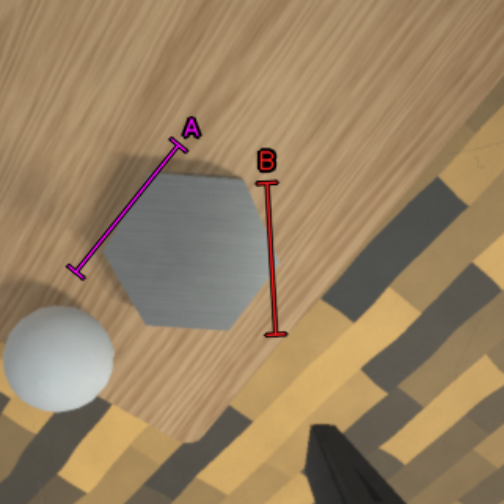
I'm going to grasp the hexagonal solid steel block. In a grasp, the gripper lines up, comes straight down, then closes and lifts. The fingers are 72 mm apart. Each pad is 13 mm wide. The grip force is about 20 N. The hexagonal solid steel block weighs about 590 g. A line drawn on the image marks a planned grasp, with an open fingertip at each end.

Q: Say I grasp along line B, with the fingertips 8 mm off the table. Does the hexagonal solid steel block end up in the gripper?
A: No.
